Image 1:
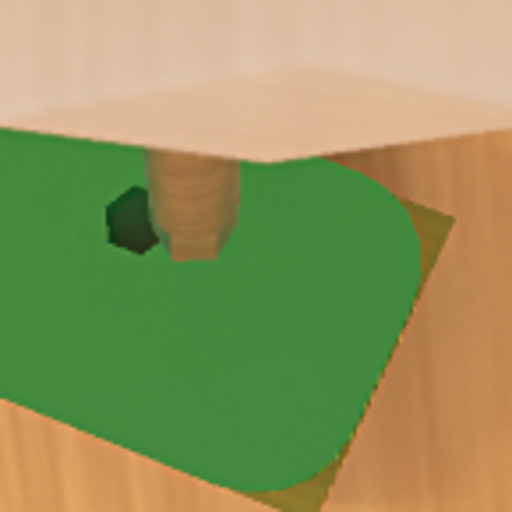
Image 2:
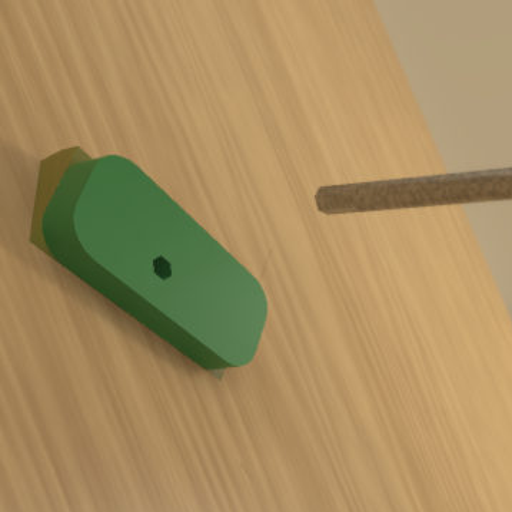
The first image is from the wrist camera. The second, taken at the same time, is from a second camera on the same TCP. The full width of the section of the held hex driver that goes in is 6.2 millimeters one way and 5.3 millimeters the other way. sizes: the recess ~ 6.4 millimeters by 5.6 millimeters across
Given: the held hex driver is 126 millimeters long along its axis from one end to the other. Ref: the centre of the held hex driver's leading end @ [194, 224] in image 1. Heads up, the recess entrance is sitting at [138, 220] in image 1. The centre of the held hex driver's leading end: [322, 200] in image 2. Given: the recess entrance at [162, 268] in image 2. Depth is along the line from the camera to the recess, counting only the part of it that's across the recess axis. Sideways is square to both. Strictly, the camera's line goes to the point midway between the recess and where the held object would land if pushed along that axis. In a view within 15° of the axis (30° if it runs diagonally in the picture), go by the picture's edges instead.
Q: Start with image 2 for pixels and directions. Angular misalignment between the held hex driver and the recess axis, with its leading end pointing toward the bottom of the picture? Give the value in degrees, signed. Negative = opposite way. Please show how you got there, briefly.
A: Leading end at [322, 200]
30 mm back along its center line: [439, 190]
If it were straight, that would be at [443, 177]
The difference has a component of 12.3 px toward the bottom of the picture
At about 5.06 px/mm, that's 12.3 / 5.06 = 2.4 mm
Its back end leans asin(2.4 / 30) = 5° that way, so its leading end points toward the top of the picture
So: -5
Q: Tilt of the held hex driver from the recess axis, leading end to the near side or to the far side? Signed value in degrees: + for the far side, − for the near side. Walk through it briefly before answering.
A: If it were straight, the held hex driver would be seen about 57° from end-on
It's seen about 52° from end-on
Its back end leans 57 - 52 = 5° to the near side, so its leading end points to the far side
So: 5
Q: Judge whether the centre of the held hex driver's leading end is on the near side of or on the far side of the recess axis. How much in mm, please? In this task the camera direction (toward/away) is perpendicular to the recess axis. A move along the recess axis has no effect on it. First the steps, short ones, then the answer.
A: Leading end at [322, 200], recess at [162, 268]
Gap along the axis ≈ 54.2 mm
Pushed straight in, it lands at [134, 237]
Its miss has a component of 16.8 px to the near side
Scale that way ≈ 3.11 px/mm
Offset = 16.8 / 3.11 = 5.4 mm
So: 5.4 mm to the near side
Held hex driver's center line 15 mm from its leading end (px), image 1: [193, 180]
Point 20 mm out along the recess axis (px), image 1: [119, 199]
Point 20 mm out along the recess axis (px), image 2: [226, 256]
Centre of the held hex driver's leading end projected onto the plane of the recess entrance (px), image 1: [232, 276]
